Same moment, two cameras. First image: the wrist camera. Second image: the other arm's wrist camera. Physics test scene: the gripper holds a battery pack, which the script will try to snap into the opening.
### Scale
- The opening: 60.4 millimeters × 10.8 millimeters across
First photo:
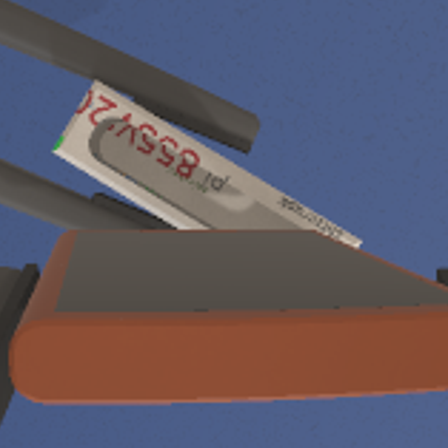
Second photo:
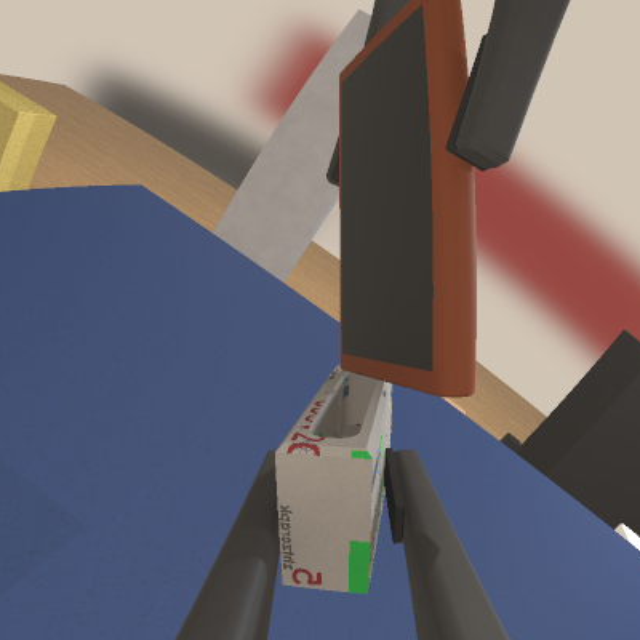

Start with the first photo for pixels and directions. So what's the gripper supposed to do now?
Tilt the battery pack's back end 7.0 deg left and 2.3 deg up in the image, pivoting on its tip. Twist it 30.8 deg clockwise, as seen from its back end. Move the battery pack 3.6 mm right and 10.9 mm up in the image. Then slide it straight in.

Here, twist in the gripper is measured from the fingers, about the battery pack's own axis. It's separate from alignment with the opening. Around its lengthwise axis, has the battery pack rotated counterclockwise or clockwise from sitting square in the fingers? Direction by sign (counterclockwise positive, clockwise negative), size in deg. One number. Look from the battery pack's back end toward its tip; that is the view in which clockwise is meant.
-0.3
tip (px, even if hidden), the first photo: (193, 251)
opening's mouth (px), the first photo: (209, 200)
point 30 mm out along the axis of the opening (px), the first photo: (209, 205)
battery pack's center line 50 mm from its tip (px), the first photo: (224, 290)
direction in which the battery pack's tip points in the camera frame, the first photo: [-0.14, -0.02, 0.99]
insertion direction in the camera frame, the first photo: [-0.02, 0.02, 1.00]
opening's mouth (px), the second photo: (351, 394)
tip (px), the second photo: (395, 379)
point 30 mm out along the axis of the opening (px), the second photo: (352, 276)
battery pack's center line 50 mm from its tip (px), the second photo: (395, 186)
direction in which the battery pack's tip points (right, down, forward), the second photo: [0.00, 0.99, 0.14]
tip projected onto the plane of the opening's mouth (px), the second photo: (395, 393)
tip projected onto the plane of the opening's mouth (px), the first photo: (193, 249)

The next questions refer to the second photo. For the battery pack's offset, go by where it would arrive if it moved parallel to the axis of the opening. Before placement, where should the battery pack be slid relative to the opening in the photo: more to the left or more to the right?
It should be slid more to the left.

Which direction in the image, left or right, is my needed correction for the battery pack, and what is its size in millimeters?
Left, 11.4 mm
